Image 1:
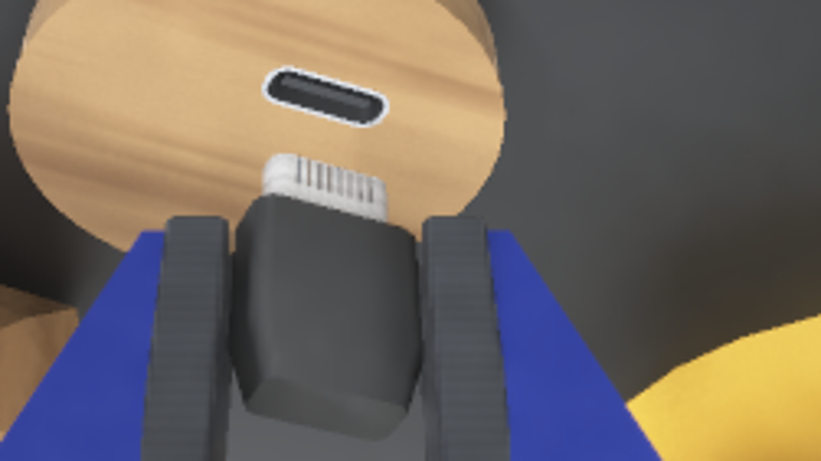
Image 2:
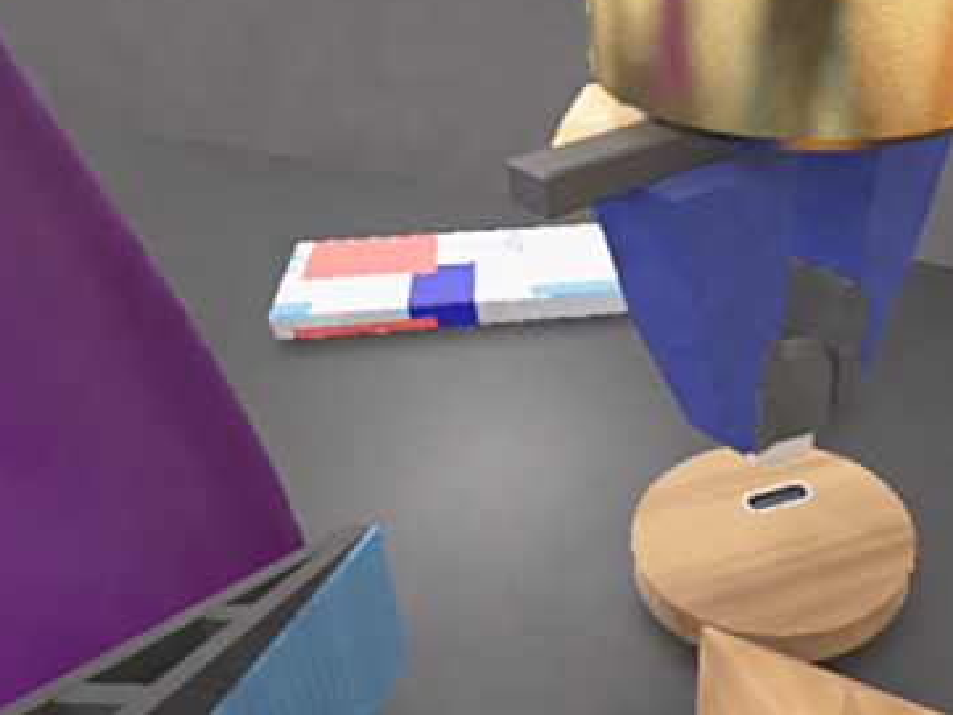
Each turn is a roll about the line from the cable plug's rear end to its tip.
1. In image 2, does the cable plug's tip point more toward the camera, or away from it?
Away
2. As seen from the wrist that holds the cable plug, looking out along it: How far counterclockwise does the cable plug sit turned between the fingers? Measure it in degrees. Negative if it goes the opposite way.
-23
